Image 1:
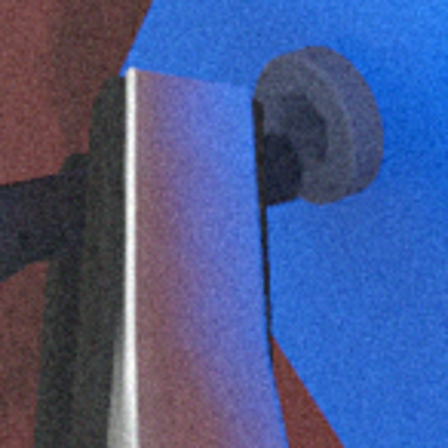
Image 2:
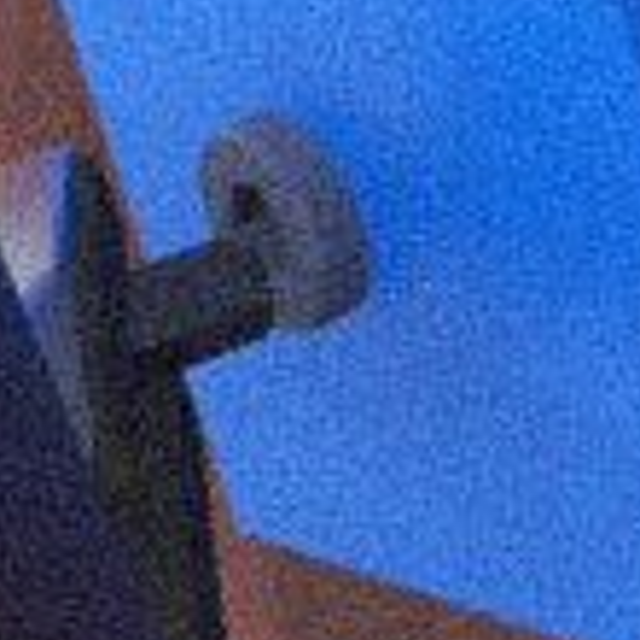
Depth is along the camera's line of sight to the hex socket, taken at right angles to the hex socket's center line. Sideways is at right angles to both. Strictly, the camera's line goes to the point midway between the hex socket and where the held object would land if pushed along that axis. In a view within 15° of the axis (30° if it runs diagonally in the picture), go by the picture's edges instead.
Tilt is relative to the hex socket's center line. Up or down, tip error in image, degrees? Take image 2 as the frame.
Down 4.8°

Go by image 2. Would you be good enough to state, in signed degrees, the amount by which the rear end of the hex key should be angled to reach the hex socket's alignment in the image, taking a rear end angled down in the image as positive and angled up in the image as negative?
+4.8°

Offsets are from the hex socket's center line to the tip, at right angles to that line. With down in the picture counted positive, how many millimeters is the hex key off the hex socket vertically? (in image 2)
2.6 mm

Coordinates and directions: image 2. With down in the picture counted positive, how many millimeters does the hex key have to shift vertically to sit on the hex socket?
-2.6 mm

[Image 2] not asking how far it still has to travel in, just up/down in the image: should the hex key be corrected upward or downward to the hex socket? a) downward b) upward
b

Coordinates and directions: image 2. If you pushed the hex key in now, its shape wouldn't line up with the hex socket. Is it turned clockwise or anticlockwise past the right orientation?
It's turned clockwise past it.

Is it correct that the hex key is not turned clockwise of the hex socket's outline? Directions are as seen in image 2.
No

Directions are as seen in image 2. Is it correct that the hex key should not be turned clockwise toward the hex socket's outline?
Yes

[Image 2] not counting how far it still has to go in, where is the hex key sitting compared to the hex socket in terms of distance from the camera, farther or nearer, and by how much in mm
nearer, 1.0 mm

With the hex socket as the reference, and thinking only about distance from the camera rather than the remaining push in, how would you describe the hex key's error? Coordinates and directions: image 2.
Closer to the camera than the target

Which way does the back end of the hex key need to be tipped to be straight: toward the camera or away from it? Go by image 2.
The back end needs to be tipped toward the camera.

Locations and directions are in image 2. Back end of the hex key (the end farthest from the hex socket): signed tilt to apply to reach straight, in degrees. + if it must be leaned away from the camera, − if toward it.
-3.6°

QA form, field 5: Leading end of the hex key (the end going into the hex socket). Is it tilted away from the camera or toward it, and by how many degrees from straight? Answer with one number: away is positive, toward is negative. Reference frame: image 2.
-3.6°
